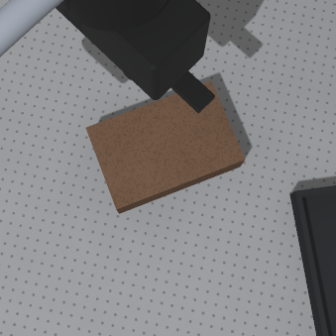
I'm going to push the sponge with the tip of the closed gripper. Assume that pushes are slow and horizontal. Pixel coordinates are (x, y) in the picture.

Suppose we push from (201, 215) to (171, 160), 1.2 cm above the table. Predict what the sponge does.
It slides along with almost no turn.
